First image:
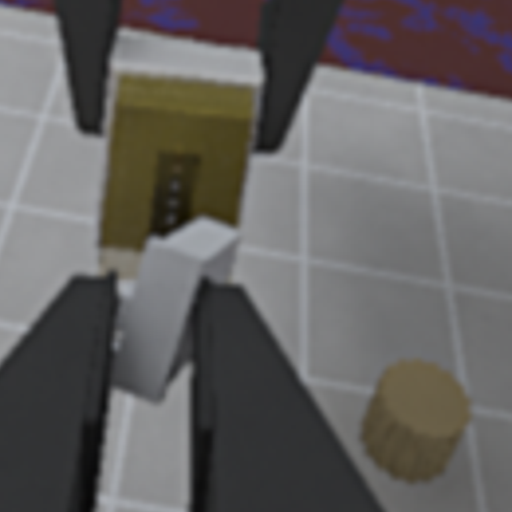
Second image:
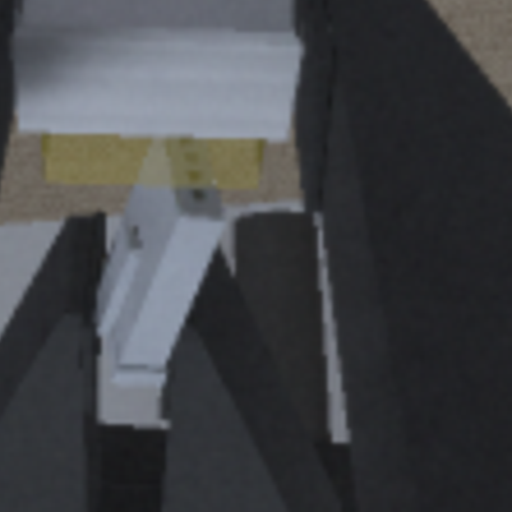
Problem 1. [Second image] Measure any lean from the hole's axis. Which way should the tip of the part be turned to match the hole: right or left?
Left
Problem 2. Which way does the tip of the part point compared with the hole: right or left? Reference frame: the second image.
Right
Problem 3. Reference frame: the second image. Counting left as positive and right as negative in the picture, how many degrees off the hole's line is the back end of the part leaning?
15°
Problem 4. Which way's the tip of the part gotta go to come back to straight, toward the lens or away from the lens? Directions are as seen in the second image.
Toward
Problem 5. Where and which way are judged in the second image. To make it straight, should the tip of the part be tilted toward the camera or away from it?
The tip should be tilted 18° toward the camera.
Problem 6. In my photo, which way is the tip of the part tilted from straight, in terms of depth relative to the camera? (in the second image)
Away from the camera
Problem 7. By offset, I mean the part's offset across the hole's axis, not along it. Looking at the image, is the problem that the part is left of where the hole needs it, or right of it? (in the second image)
It's right of it.
